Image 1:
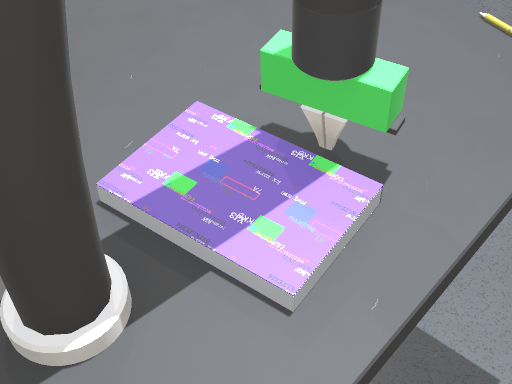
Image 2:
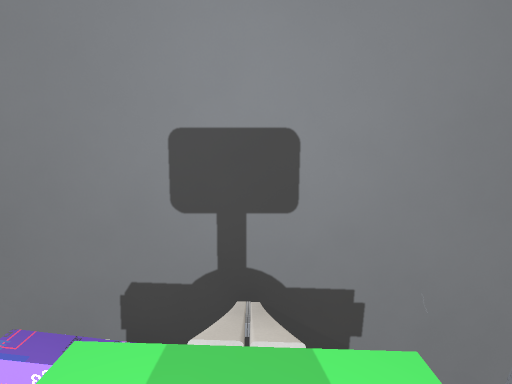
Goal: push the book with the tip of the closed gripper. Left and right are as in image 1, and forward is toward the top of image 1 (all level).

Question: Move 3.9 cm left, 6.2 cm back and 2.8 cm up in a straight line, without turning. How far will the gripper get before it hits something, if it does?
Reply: About 2.8 cm
